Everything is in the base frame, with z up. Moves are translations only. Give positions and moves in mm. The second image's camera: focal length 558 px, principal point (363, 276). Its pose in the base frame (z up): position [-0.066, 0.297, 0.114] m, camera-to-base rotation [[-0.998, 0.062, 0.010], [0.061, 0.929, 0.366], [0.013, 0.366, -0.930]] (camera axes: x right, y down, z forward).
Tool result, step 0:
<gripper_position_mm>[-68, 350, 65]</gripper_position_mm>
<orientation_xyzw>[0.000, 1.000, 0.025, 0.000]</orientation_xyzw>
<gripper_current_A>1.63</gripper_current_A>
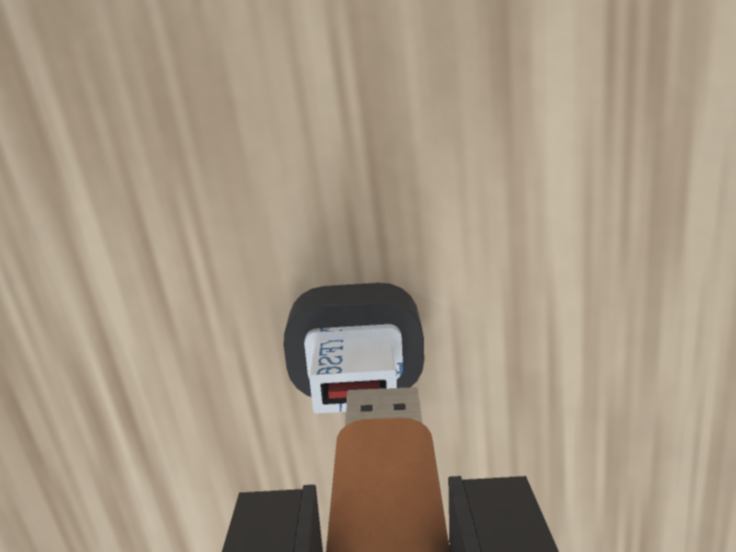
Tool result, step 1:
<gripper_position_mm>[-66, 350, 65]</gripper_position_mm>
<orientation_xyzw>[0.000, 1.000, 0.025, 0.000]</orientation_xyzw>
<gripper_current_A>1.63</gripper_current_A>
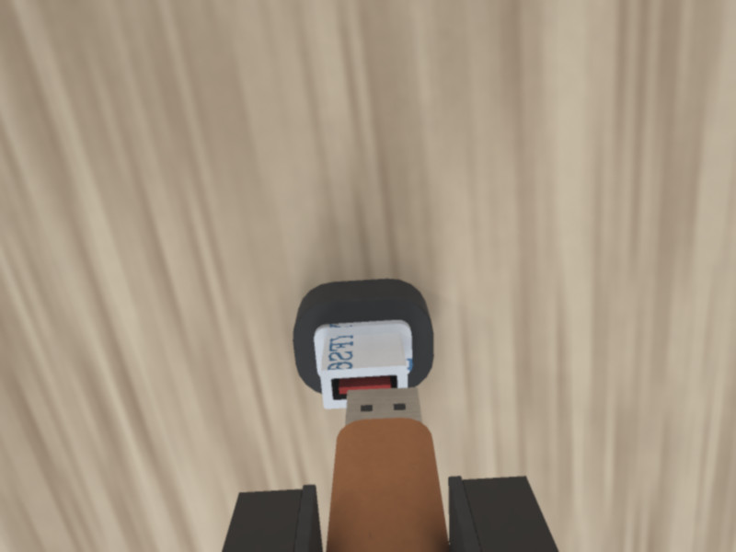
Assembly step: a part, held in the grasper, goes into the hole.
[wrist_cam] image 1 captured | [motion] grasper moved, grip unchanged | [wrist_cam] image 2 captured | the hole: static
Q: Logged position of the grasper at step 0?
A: [-68, 350, 65]
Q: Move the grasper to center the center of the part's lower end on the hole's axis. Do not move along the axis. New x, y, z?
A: [-63, 352, 65]
